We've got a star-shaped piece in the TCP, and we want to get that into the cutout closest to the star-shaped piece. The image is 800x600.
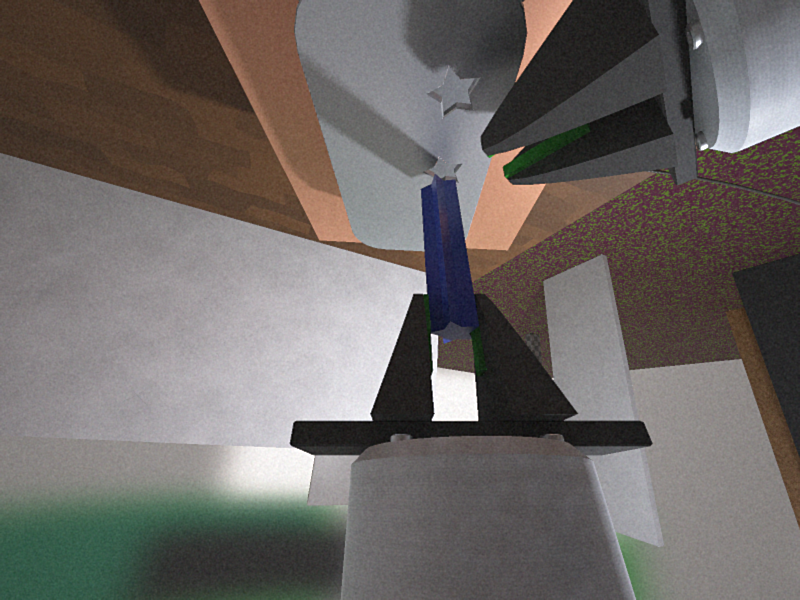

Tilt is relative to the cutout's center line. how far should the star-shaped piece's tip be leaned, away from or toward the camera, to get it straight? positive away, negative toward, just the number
-11°
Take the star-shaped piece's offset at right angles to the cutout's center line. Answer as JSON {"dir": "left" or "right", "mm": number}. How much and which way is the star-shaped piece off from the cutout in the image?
{"dir": "left", "mm": 2}
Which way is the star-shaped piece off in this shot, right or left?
It's off to the left.
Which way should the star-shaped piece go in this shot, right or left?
It should go right.
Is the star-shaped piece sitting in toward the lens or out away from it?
out
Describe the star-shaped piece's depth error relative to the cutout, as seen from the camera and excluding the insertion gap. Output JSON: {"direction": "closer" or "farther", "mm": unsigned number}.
{"direction": "farther", "mm": 2}
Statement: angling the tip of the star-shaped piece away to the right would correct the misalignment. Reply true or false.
true
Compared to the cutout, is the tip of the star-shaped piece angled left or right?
Left.
